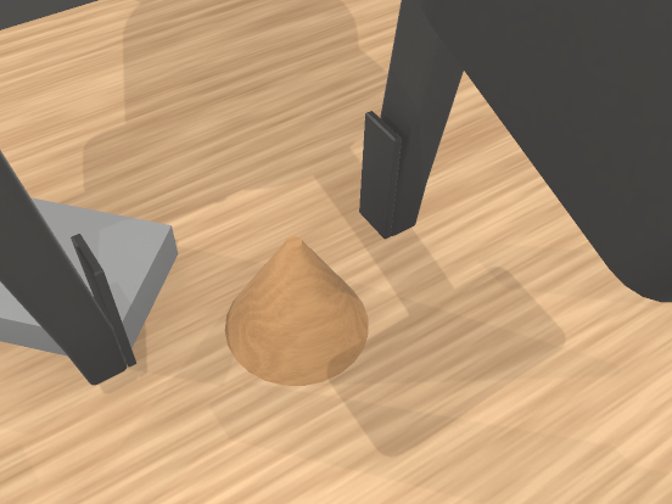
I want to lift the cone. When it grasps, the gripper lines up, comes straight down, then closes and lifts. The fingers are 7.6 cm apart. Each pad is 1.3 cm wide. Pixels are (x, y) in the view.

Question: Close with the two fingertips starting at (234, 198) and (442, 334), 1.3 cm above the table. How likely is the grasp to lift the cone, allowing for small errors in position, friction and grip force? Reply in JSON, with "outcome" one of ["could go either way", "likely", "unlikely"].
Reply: {"outcome": "unlikely"}
